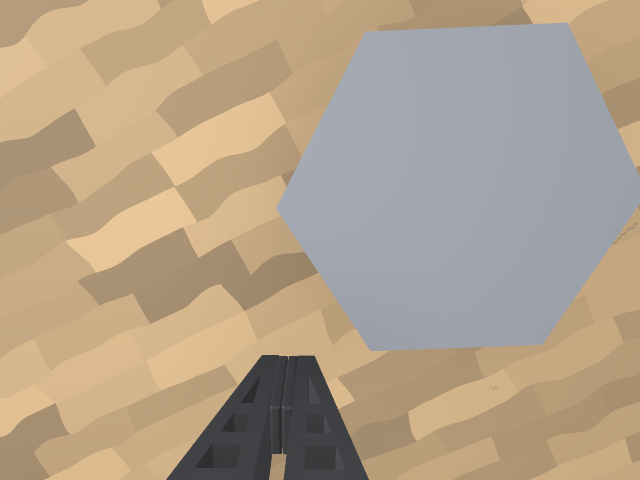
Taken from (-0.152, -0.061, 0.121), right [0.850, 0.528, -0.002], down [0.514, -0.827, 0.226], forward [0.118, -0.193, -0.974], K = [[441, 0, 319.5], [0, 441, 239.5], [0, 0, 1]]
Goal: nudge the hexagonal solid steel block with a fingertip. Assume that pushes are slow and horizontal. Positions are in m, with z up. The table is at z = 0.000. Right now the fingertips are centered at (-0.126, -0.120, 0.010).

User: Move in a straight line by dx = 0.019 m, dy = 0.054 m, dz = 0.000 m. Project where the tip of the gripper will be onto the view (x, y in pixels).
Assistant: (459, 253)

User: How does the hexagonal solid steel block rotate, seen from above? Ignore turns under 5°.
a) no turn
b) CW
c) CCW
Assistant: c
